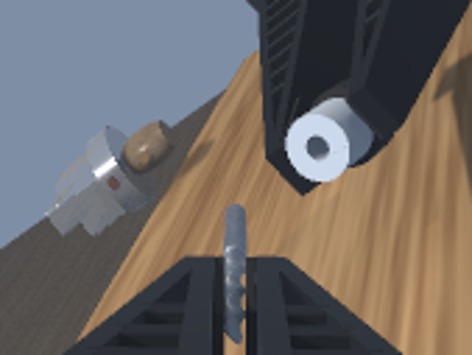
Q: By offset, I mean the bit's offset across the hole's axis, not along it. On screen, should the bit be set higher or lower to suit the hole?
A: higher
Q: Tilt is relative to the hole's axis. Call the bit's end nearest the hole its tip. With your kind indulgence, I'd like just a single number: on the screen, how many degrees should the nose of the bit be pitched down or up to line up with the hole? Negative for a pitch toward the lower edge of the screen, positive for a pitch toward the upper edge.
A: +5°
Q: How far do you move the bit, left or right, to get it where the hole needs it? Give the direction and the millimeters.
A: 2 mm right
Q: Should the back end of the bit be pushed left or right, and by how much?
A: Left, 25°
